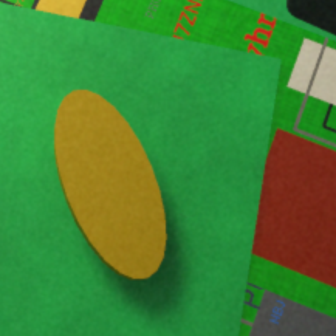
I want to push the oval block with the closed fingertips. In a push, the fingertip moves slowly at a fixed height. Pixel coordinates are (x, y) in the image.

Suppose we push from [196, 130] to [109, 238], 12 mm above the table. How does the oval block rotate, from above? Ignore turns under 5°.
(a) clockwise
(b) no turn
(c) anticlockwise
a
